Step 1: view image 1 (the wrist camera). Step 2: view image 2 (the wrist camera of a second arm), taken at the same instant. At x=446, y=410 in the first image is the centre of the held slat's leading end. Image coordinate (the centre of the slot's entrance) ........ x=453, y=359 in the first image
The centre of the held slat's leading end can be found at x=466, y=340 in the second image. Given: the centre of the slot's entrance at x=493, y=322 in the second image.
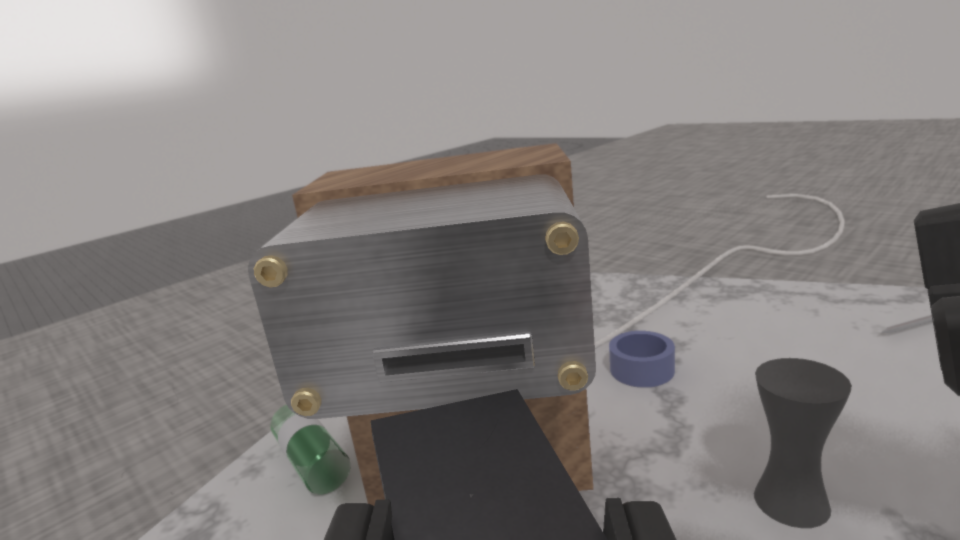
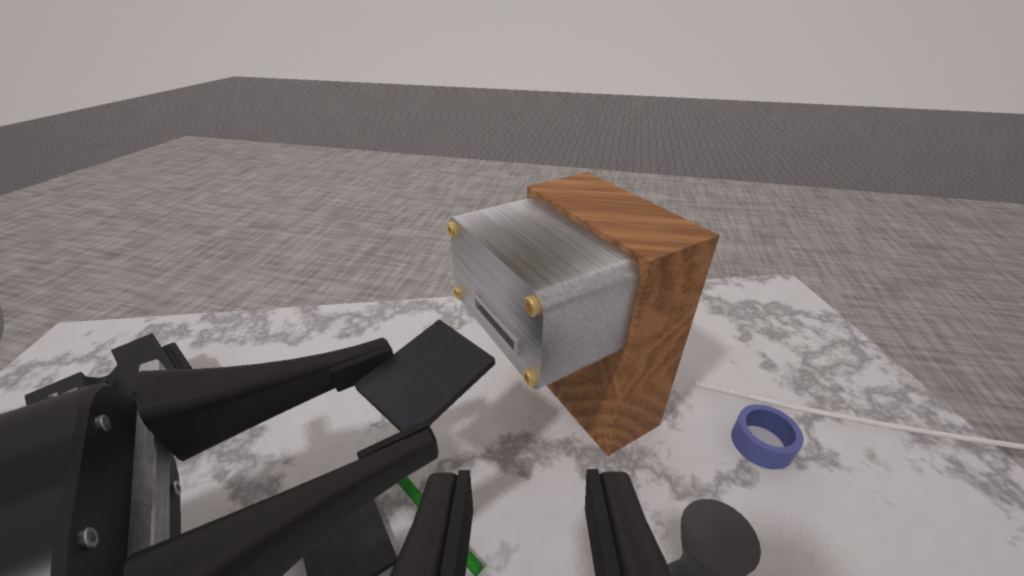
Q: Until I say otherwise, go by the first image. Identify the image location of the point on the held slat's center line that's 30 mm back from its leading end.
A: x=492, y=527
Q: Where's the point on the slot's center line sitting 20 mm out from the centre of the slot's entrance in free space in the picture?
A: x=446, y=412
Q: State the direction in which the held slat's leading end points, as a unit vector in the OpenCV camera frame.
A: [-0.30, -0.41, 0.86]
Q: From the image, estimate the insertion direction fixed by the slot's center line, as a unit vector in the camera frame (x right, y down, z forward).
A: [0.02, -0.34, 0.94]
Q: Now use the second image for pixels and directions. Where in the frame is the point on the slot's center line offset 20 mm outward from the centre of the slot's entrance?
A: x=447, y=339
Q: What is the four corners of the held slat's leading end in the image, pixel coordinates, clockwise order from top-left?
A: x=439, y=318, x=495, y=357, x=495, y=363, x=440, y=324
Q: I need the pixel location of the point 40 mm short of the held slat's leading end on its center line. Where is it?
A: x=385, y=409
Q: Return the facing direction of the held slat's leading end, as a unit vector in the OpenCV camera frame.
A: [0.65, -0.54, 0.53]
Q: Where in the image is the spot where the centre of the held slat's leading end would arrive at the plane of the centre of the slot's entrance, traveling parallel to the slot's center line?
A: x=491, y=330
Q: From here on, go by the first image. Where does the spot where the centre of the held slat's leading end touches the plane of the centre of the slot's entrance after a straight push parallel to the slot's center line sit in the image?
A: x=450, y=381
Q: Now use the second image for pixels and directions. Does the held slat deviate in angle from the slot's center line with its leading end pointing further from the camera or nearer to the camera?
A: further
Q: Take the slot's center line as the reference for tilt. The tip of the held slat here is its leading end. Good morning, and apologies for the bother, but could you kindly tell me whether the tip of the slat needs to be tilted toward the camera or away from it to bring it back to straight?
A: Toward
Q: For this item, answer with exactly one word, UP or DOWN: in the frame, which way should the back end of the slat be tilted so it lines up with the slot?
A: UP
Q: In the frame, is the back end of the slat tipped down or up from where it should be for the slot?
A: down
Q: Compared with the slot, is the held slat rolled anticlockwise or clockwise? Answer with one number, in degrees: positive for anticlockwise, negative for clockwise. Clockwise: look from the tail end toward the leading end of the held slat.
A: -6
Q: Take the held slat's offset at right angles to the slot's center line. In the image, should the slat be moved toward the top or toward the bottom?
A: Top
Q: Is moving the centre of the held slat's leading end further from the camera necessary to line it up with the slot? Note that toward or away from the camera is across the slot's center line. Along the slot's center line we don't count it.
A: no
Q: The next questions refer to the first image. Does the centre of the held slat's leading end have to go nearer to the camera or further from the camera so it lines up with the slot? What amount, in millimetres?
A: nearer, 6 mm
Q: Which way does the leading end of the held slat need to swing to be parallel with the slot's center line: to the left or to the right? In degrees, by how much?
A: right, 19°
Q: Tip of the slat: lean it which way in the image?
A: Right
